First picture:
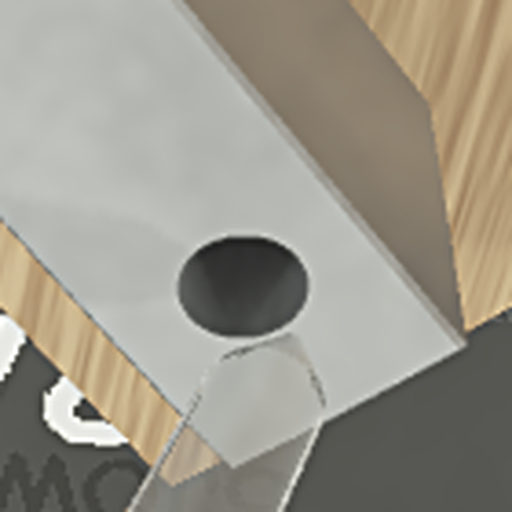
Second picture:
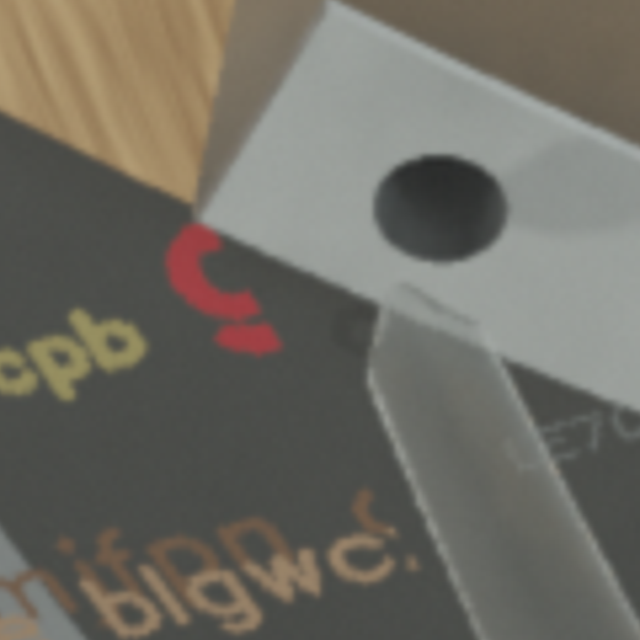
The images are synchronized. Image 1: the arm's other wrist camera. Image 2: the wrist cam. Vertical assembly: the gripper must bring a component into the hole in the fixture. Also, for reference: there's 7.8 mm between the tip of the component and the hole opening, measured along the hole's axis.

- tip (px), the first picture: (290, 346)
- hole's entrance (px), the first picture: (243, 287)
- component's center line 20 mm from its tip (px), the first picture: (215, 494)
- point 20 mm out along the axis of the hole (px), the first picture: (241, 459)
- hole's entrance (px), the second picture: (440, 209)
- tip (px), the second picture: (398, 294)
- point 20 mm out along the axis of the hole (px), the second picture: (439, 388)
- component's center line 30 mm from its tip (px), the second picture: (538, 592)
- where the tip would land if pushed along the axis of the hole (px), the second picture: (400, 229)
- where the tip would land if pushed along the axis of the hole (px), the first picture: (288, 283)
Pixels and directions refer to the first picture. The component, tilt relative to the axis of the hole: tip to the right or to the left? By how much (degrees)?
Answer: right, 15 degrees
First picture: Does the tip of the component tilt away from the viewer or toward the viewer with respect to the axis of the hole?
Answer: away
